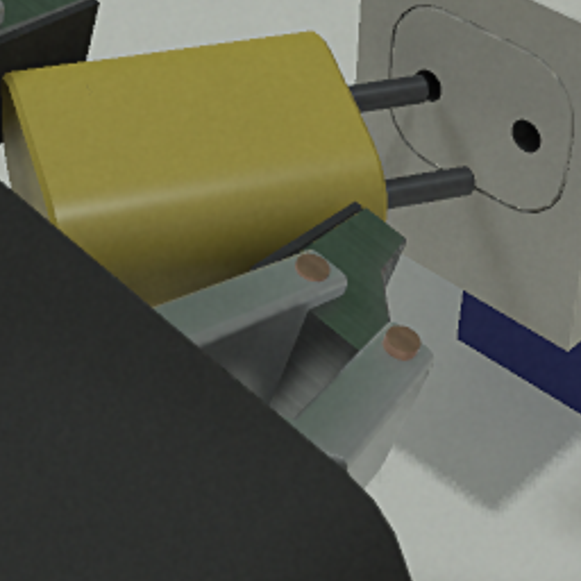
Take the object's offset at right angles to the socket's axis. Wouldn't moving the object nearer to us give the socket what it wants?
Yes

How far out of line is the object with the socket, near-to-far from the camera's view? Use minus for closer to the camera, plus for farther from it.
+2 mm

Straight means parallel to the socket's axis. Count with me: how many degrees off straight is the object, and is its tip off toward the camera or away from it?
17.6 degrees, toward the camera.

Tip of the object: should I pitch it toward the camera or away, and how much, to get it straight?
Away, 17.6°

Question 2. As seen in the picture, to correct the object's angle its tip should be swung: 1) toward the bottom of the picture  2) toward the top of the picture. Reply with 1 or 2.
2

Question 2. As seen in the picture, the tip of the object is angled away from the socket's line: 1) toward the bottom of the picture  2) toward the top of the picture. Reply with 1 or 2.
1

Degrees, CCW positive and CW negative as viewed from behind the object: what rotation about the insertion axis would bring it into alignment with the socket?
13.4°

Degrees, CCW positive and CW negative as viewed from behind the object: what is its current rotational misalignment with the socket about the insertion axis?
-13.4°

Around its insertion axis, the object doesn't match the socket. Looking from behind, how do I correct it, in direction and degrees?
Counter-clockwise by 13.4°
